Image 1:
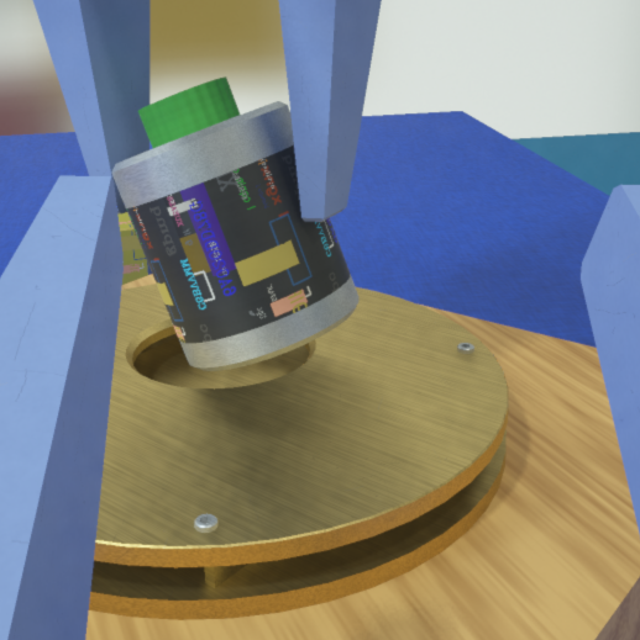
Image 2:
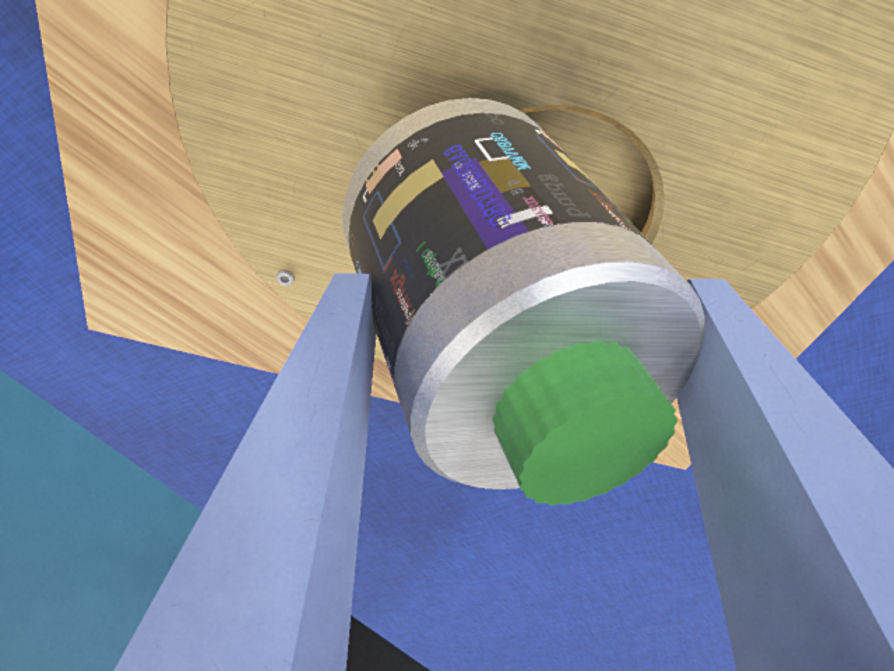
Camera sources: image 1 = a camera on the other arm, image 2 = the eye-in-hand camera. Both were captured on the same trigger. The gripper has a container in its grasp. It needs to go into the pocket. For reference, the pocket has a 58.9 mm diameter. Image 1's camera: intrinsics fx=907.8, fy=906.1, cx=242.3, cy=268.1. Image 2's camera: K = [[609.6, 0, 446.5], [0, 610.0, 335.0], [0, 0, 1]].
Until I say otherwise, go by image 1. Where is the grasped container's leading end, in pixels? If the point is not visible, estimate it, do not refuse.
(275, 334)
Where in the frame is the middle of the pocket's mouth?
(220, 345)
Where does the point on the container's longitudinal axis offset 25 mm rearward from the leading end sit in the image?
(246, 259)
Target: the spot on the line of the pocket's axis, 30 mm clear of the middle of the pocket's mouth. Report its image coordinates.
(215, 259)
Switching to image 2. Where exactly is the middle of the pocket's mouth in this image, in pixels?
(544, 219)
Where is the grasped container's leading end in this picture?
(452, 206)
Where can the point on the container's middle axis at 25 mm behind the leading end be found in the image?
(486, 264)
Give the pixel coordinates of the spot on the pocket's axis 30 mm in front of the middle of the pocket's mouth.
(551, 287)
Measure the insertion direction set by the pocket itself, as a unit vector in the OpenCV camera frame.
[0.06, -0.68, 0.73]
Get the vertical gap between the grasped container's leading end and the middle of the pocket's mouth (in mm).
11.7
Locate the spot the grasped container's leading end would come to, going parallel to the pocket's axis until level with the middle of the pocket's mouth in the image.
(454, 183)
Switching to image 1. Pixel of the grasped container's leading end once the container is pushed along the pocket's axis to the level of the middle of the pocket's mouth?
(276, 369)
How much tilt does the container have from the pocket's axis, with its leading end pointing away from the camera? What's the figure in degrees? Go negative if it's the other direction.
-10
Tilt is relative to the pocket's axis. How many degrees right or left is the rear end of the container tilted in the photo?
18° left.
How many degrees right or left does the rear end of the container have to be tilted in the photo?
18° right.
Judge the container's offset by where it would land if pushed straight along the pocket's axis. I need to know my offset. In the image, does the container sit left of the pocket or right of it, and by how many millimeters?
Right of it, 17.5 mm
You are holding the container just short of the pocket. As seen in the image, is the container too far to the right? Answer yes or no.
Yes
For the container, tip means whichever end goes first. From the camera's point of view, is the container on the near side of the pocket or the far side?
The near side.
